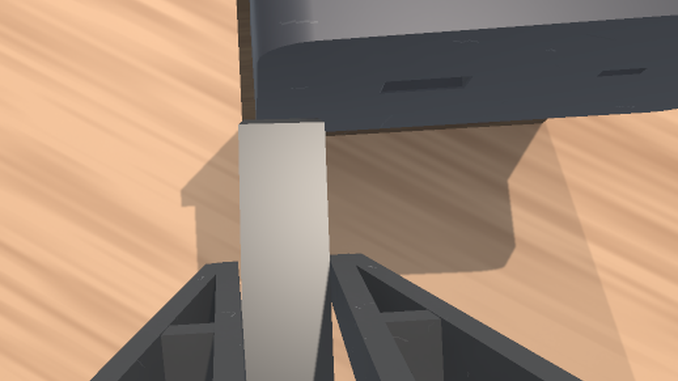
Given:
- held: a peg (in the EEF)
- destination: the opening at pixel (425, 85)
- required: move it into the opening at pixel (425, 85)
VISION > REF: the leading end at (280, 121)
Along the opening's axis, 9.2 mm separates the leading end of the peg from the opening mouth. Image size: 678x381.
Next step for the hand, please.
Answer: Tilt the peg's tail end 2° right, pivoting on its leading end. Shift the peg 21.7 mm right and 20.7 mm away from the camera. Then guide it straight in.
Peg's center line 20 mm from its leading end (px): (284, 261)
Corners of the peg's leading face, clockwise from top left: (243, 119), (318, 118), (316, 123), (244, 125)
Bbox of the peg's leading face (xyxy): [243, 118, 318, 125]
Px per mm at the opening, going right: 6.5
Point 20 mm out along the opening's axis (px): (437, 207)
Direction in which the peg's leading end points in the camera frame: [0.01, -0.98, 0.20]
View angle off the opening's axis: 74°
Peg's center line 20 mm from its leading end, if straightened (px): (289, 260)
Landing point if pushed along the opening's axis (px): (276, 60)
